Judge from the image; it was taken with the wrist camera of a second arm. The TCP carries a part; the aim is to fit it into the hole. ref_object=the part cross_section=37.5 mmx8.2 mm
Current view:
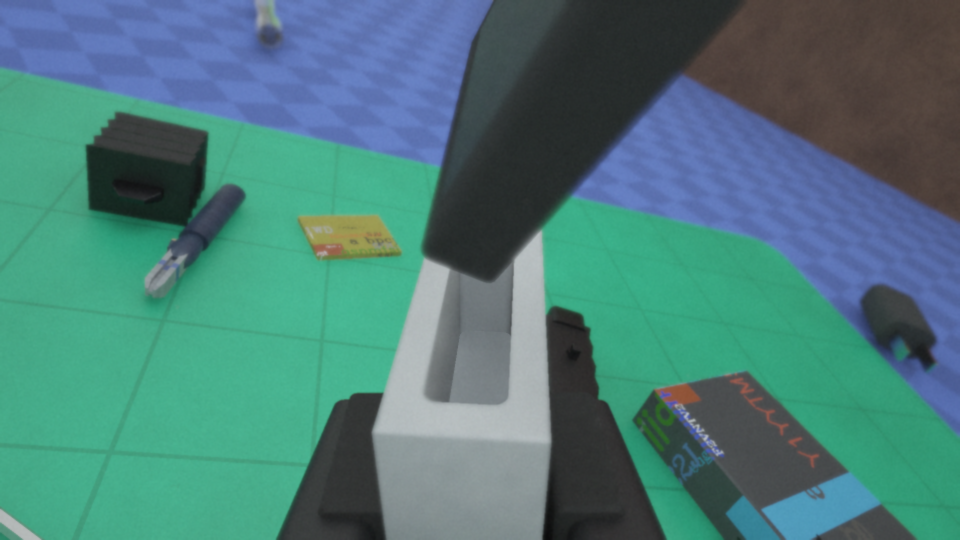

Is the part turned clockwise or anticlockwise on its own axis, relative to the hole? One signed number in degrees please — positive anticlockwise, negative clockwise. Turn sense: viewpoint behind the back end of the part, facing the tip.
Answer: 1
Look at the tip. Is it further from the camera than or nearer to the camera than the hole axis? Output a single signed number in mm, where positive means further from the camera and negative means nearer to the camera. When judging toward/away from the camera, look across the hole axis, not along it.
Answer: 3.4
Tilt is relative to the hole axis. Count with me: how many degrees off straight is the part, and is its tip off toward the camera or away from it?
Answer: 25 degrees, away from the camera.
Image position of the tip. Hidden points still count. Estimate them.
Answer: [478, 148]
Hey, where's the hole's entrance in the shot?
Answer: [478, 297]
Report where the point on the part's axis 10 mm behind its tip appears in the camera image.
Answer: [519, 84]
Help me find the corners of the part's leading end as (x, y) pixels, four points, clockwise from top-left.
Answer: [475, 51], [515, 71], [482, 279], [426, 257]
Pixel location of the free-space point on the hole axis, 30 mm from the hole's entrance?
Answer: [478, 51]
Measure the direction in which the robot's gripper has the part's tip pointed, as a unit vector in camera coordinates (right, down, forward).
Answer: [-0.41, 0.51, 0.75]
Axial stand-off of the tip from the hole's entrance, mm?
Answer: 18.5 mm
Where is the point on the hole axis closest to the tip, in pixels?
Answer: [478, 159]
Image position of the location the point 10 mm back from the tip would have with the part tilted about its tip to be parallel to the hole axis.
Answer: [478, 59]
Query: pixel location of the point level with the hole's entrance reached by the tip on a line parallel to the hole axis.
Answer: [478, 282]
